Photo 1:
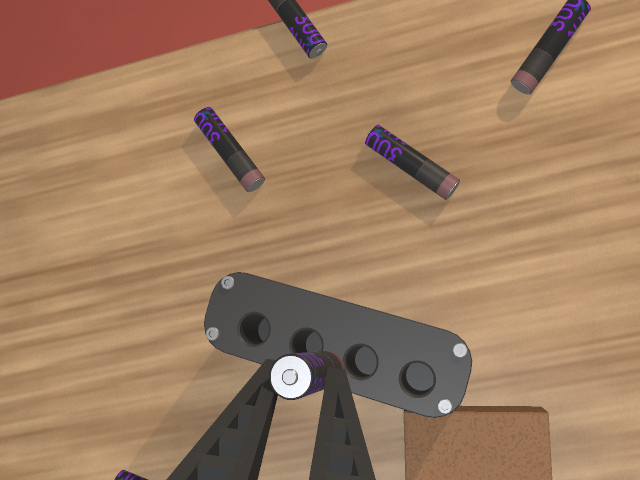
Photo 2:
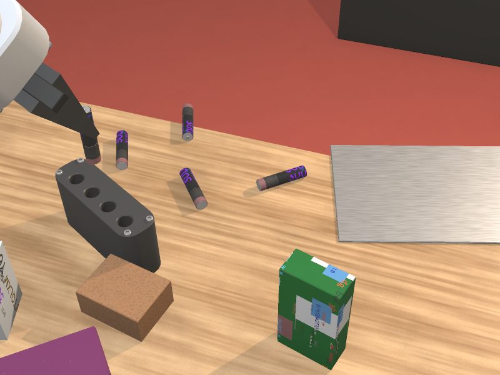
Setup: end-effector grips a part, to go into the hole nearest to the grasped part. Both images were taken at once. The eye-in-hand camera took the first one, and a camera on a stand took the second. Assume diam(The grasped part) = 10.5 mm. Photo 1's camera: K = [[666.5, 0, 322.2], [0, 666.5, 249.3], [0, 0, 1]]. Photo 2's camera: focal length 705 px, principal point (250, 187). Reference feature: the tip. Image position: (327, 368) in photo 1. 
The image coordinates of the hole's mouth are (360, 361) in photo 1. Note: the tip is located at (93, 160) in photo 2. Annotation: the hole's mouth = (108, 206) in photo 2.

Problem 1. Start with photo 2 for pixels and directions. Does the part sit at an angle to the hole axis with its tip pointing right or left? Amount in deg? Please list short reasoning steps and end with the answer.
Tip at (93, 160)
20 mm back along its center line: (89, 138)
If it were straight, that would be at (89, 138)
The difference has a component of 0.0 px right
At about 1.51 px/mm, that's 0.0 / 1.51 = 0.0 mm
Its tail end leans asin(0.0 / 20) = 0° that way
=> 0°

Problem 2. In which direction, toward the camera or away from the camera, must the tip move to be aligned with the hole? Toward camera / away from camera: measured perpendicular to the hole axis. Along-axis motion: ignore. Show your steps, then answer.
Tip at (93, 160), hole at (108, 206)
Gap along the axis ≈ 44.8 mm
Pushed straight in, it lands at (103, 204)
Its miss has a component of 1.9 px away from the camera
Scale that way ≈ 0.94 px/mm
Offset = 1.9 / 0.94 = 2.0 mm
=> toward

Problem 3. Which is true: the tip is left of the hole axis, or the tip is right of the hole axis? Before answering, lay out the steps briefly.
Tip at (93, 160), hole at (108, 206)
Gap along the axis ≈ 44.8 mm
Pushed straight in, it lands at (103, 204)
Its miss has a component of 3.9 px left
Scale that way ≈ 1.38 px/mm
Offset = 3.9 / 1.38 = 2.8 mm
=> left

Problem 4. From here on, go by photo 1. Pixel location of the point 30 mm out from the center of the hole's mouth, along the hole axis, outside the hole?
(347, 364)

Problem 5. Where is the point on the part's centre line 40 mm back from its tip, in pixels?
(294, 376)

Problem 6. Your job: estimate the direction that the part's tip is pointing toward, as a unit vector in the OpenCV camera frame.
[0.20, 0.13, 0.97]

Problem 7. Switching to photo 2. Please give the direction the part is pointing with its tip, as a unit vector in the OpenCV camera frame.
[0.01, 0.72, 0.70]

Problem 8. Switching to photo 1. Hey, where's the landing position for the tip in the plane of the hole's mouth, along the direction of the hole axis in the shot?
(351, 363)
